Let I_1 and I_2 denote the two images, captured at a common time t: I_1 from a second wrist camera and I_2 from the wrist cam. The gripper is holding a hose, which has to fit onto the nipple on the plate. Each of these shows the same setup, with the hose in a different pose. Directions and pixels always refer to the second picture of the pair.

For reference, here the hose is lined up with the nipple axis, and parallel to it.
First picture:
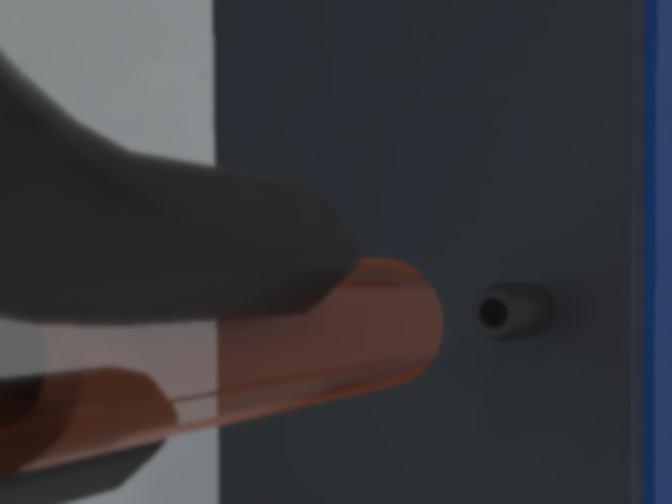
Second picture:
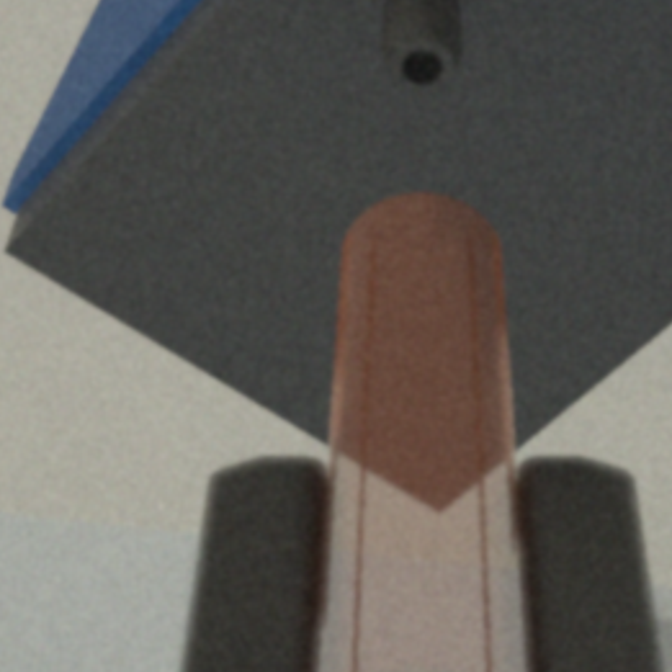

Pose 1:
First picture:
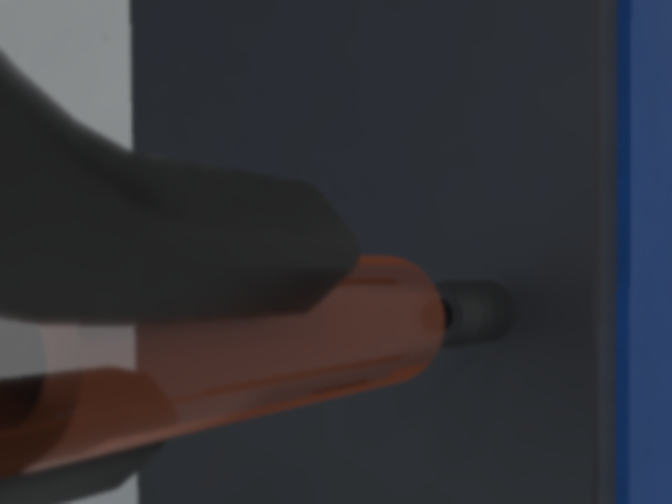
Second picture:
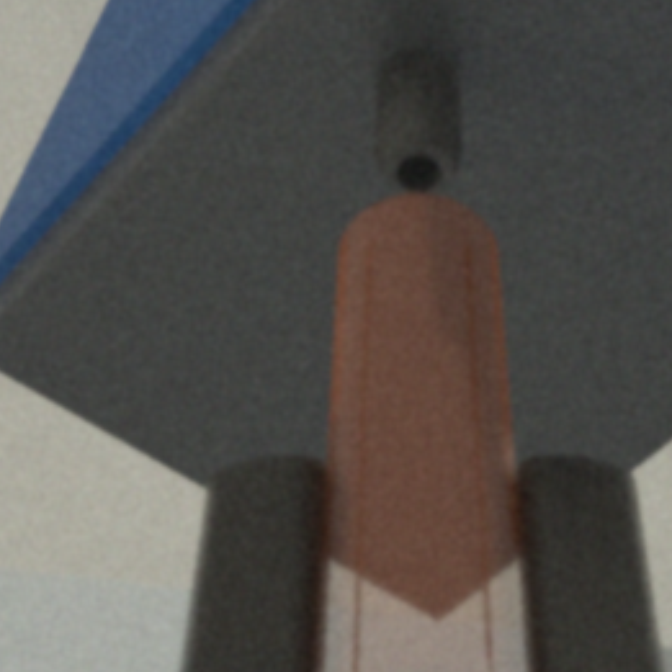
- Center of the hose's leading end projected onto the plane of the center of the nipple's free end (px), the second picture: [418, 173]

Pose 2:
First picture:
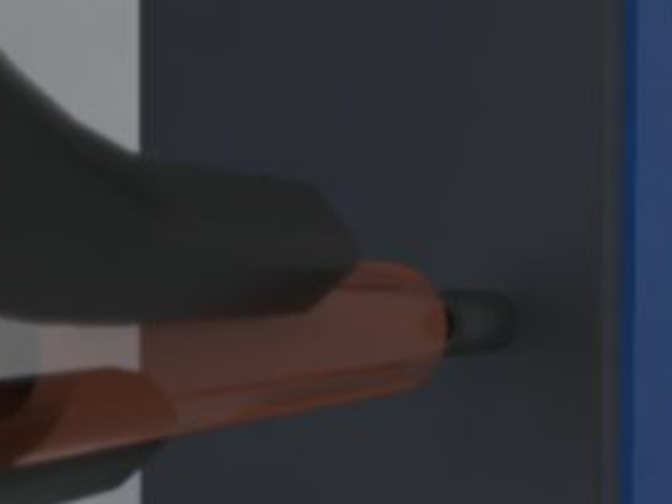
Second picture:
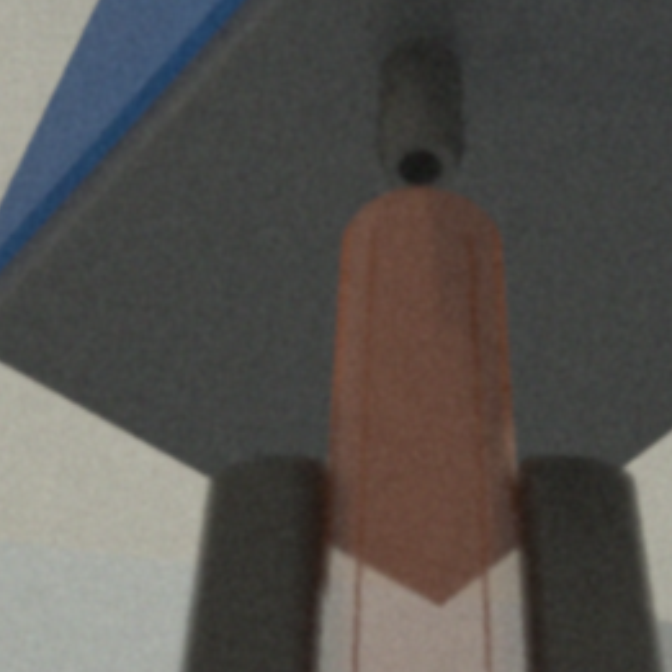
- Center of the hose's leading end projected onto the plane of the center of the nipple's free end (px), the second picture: [421, 168]

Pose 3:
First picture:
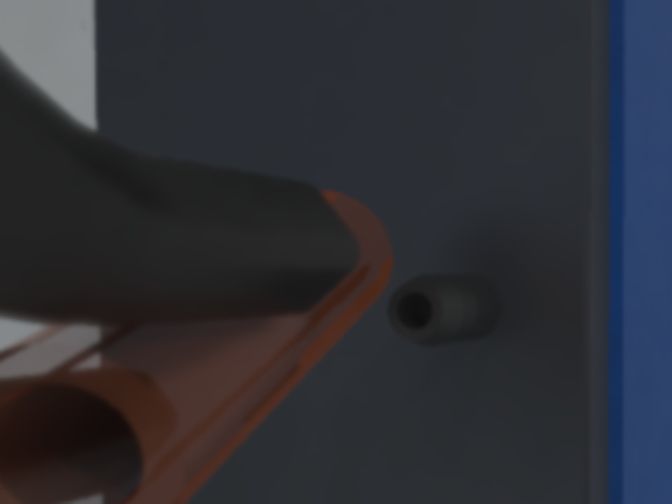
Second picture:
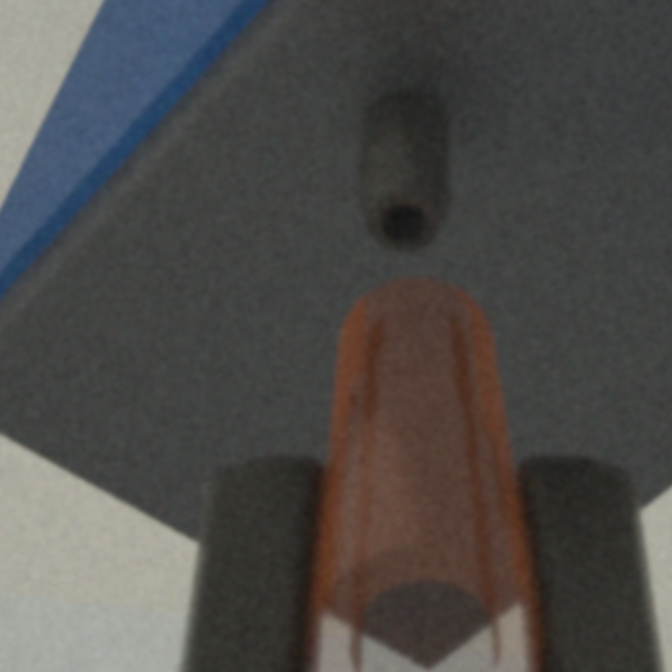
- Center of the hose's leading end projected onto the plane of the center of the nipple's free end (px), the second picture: [416, 302]
